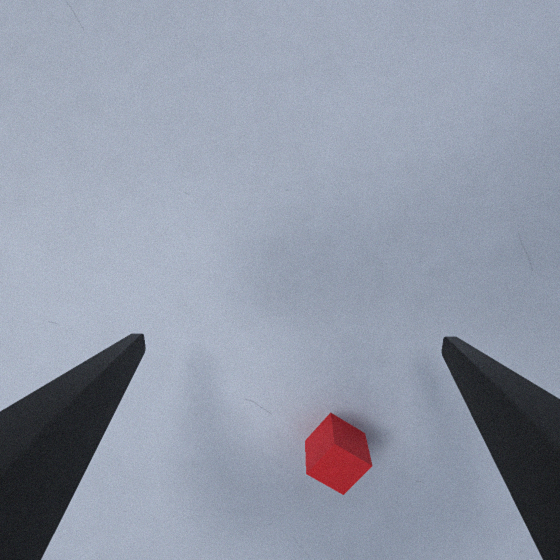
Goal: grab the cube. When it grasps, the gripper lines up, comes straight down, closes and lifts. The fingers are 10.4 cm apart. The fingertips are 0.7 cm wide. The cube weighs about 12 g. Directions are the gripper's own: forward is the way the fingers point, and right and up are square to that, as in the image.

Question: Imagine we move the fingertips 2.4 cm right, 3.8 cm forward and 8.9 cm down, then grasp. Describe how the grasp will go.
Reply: It's held firmly, and lifts cleanly.

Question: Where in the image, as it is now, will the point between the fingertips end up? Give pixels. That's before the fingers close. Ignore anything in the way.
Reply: (338, 461)

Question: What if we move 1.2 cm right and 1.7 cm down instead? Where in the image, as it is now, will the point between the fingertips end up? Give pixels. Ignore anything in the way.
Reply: (325, 385)

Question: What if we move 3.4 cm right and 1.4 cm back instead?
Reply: (399, 365)
